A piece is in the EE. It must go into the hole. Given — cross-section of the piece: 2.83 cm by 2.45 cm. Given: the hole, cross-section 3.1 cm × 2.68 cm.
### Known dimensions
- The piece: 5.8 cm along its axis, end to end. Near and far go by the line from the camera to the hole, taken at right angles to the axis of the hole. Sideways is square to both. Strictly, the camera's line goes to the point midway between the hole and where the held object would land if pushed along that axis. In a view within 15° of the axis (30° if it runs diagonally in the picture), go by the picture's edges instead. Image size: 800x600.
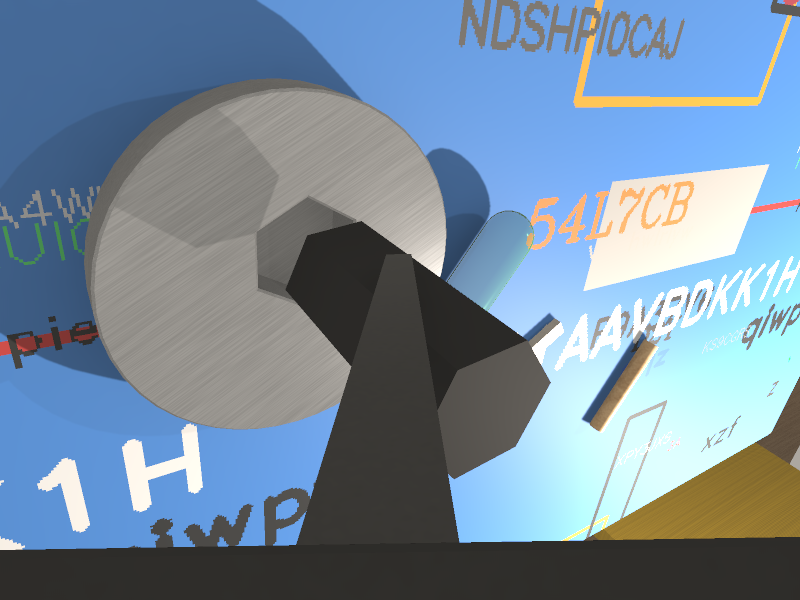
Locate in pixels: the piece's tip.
(339,273)

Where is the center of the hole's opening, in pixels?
(307,254)

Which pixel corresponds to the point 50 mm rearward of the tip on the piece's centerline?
(460,385)

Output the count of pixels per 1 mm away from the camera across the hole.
3.2

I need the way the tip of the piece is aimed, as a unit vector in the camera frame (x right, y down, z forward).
[-0.52, -0.43, 0.74]

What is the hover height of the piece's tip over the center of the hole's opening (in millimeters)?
14.2 mm

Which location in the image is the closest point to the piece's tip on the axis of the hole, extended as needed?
(330,276)

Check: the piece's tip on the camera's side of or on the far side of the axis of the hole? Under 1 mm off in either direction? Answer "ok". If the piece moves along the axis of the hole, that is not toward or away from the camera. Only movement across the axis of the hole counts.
far side

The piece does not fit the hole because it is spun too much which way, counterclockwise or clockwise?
clockwise

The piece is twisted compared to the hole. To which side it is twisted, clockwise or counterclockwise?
Clockwise

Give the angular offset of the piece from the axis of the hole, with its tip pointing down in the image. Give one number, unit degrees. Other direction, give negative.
0

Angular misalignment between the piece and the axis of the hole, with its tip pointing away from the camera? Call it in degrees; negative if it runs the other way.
0
